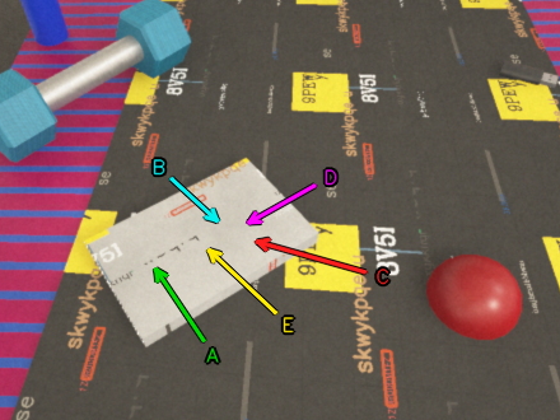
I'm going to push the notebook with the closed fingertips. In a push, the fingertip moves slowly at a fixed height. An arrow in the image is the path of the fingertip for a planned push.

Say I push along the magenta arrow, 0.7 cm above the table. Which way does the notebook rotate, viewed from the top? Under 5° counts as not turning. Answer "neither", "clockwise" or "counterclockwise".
neither
